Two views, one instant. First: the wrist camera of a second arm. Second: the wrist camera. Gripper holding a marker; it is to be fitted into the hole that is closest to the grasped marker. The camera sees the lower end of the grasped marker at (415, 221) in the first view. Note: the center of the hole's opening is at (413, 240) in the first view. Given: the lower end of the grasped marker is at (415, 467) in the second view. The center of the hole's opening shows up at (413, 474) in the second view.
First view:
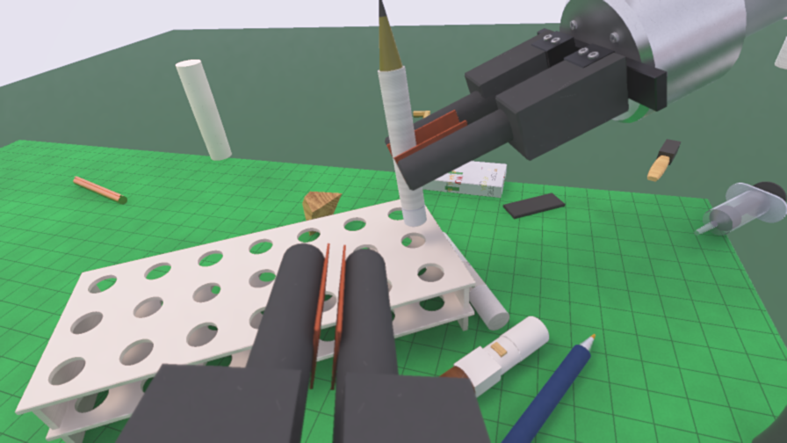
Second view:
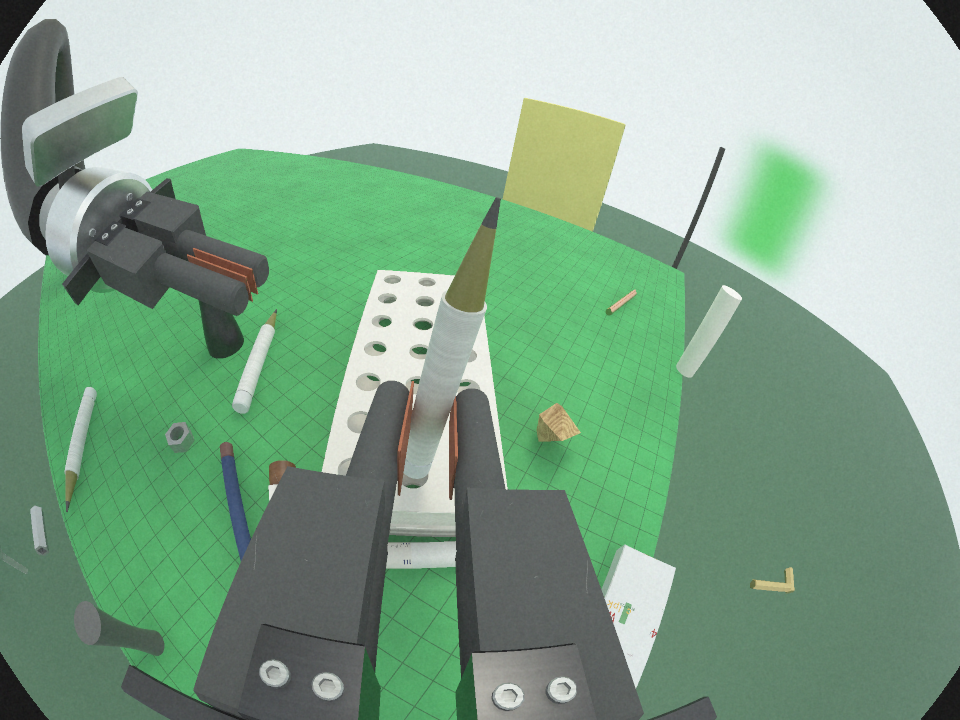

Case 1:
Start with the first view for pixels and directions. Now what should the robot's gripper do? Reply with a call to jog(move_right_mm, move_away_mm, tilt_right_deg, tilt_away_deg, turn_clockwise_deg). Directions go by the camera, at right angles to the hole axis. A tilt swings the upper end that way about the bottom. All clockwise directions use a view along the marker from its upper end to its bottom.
jog(-2.2, -1.7, 5, -7, 0)
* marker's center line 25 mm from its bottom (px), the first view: (409, 184)
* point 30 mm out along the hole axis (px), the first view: (410, 199)
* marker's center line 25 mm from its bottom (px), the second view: (424, 435)
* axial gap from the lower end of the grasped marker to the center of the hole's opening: 12.6 mm
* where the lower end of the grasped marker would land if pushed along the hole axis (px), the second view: (414, 479)
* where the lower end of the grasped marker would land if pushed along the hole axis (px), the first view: (416, 238)

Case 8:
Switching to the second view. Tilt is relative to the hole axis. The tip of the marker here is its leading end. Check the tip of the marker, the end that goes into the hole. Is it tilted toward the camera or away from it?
Toward the camera
